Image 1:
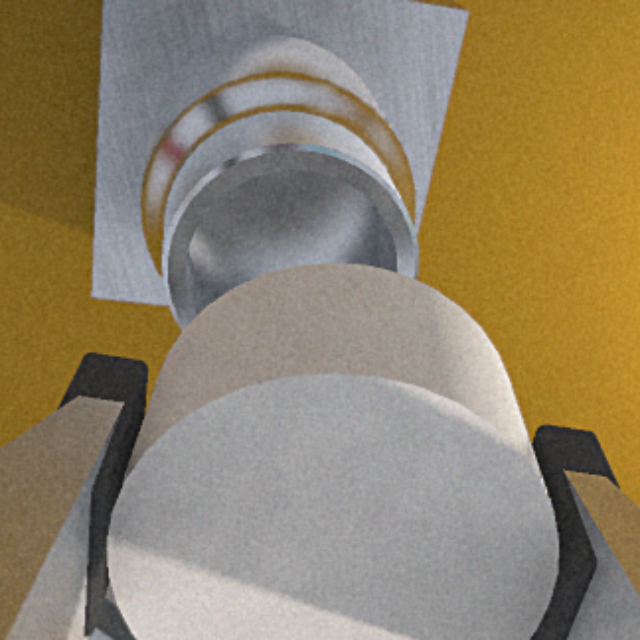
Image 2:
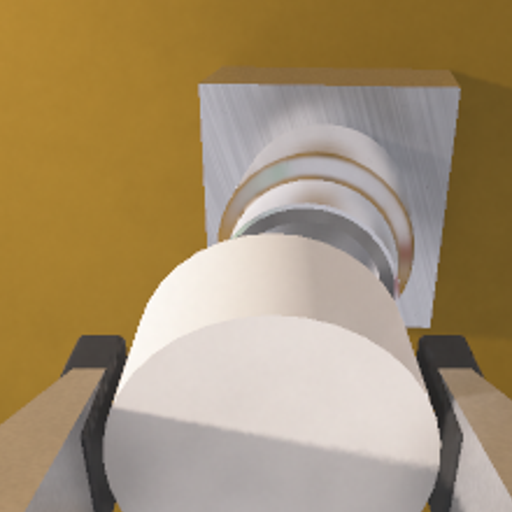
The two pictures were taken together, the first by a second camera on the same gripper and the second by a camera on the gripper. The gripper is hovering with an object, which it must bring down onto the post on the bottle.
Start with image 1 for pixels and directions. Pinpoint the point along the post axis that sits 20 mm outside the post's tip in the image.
(304, 328)
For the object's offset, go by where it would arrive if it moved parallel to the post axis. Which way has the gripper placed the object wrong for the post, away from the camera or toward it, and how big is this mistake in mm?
Away from the camera, 6 mm.
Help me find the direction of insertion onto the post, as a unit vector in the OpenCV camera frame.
[-0.12, -0.57, 0.81]
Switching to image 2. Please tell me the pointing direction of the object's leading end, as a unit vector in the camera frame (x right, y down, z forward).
[0.00, -0.54, 0.84]
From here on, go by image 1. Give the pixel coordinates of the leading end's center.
(333, 434)
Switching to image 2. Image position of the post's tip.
(305, 295)
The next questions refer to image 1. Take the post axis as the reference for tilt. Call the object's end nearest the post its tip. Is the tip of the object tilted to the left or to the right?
The tip is tilted to the right.
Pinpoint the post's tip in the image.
(293, 275)
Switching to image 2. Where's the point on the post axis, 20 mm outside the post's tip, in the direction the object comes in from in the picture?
(297, 334)
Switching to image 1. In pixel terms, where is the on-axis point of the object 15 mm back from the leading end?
(333, 496)
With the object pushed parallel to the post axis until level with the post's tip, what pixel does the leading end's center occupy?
(304, 304)
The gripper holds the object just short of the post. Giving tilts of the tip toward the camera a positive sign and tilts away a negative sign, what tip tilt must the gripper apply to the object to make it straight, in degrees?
+3°
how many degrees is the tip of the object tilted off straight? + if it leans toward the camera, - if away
-3°
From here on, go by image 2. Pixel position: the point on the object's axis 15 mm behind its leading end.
(271, 409)
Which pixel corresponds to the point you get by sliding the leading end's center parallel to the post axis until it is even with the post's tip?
(294, 275)
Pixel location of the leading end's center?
(271, 362)
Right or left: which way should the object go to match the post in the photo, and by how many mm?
Right, 4 mm
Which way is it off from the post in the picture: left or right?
Left
